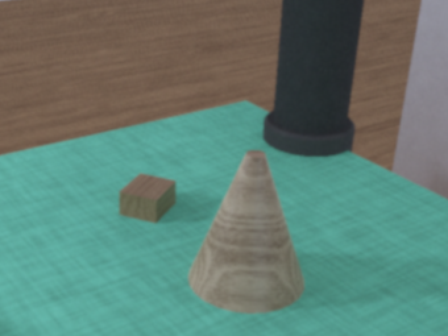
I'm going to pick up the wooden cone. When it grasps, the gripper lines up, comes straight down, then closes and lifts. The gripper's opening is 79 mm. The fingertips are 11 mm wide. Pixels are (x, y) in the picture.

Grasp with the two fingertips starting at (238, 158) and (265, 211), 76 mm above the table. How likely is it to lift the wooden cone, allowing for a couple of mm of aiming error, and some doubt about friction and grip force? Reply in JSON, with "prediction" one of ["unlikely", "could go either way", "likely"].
{"prediction": "likely"}
